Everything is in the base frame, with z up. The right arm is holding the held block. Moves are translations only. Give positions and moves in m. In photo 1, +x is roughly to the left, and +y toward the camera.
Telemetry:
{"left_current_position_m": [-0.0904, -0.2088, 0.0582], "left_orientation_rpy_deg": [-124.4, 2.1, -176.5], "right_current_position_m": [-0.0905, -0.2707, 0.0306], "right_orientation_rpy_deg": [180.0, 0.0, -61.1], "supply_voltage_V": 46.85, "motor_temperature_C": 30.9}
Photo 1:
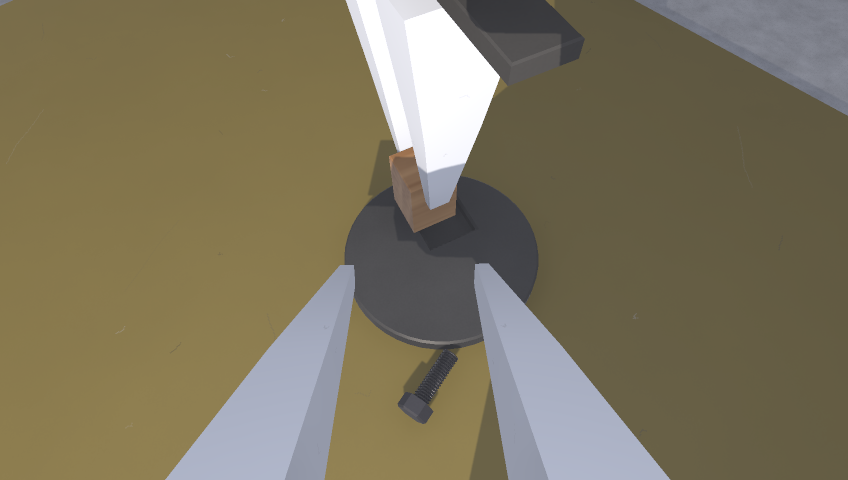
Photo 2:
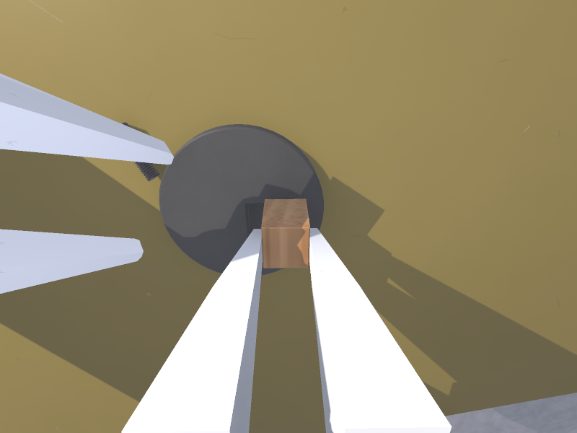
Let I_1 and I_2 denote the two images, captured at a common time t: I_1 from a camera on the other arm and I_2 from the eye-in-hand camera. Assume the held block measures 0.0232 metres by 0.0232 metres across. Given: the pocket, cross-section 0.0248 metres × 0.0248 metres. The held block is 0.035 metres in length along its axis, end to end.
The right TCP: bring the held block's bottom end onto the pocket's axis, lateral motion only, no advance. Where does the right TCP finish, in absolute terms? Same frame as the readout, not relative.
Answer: [-0.0997, -0.2649, 0.0306]
